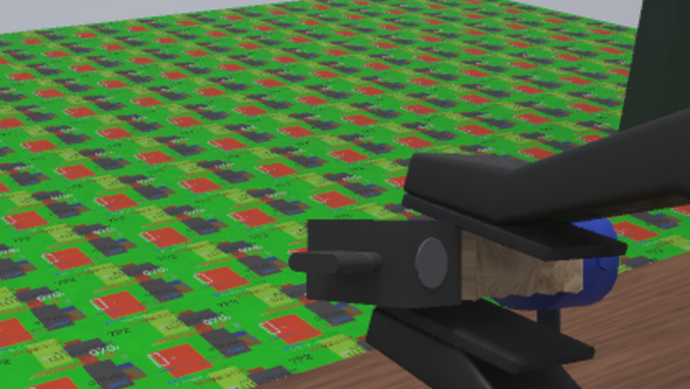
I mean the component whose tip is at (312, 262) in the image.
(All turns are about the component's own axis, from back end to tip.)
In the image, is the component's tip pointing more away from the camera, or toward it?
toward

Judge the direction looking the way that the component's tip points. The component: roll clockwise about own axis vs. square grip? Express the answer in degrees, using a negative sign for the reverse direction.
18

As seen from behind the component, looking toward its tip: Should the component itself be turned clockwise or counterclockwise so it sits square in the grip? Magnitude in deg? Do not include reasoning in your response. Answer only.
counterclockwise, 18°
